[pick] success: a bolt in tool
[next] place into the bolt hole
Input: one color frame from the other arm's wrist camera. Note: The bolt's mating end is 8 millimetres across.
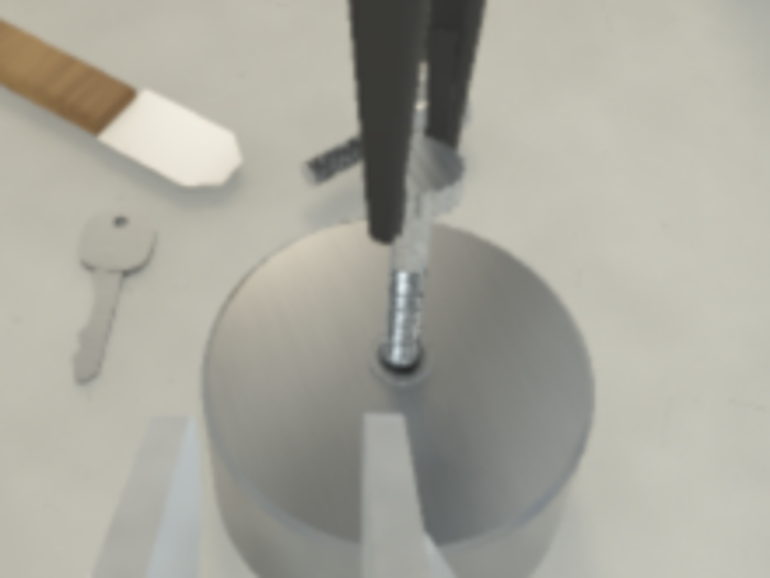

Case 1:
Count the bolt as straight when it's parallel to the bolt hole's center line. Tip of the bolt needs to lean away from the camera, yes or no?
Yes
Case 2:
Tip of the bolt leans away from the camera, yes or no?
No
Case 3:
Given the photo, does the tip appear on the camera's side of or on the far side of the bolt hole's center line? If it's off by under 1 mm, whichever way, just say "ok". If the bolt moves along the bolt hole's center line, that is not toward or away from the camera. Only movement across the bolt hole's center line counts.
ok
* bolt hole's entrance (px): [401, 355]
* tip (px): [400, 352]
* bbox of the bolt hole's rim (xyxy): [381, 338, 420, 372]
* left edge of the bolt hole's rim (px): [381, 353]
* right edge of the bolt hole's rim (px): [420, 357]
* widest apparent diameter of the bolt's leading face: 35 px
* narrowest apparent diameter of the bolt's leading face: 24 px
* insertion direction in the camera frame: [-0.01, 0.62, 0.78]
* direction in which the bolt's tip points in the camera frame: [-0.03, 0.80, 0.60]
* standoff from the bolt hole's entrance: 1.0 mm
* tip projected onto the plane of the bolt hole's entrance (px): [400, 355]
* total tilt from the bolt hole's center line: 14.6 degrees
